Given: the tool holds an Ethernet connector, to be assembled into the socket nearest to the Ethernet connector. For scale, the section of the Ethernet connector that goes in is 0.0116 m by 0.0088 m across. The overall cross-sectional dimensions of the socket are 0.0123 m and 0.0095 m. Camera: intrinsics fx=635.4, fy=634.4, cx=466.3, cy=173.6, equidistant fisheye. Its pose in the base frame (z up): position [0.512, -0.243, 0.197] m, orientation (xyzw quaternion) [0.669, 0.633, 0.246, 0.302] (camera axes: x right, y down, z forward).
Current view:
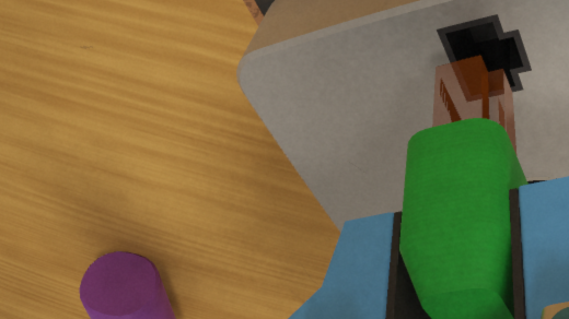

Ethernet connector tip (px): (471, 88)
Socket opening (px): (481, 60)
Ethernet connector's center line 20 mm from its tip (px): (471, 199)
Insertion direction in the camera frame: [0.05, -0.72, 0.70]
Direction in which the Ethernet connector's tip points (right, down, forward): [0.00, -0.77, 0.64]
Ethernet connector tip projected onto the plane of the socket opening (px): (473, 64)
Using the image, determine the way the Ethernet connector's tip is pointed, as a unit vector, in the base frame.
[-0.08, -0.05, -1.00]
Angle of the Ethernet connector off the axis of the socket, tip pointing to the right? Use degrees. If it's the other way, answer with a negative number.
-3
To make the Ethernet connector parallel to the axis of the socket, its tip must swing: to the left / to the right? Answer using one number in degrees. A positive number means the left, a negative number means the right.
-3
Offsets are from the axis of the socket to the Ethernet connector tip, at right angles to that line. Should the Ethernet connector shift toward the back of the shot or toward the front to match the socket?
Toward the front
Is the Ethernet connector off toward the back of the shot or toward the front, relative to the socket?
Toward the back
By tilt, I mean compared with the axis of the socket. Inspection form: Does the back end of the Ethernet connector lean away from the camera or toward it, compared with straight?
The back end leans 5° away from the camera.
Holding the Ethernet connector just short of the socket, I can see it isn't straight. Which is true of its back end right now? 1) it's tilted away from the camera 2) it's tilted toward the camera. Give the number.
1
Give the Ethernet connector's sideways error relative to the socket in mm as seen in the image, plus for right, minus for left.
-1.2 mm
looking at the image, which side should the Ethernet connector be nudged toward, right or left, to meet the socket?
right
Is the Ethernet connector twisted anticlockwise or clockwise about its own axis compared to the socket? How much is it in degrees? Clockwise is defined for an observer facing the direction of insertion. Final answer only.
0°
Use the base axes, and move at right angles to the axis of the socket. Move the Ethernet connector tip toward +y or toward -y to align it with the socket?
+y
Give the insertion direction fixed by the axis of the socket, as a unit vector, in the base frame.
[0.00, 0.00, -1.00]
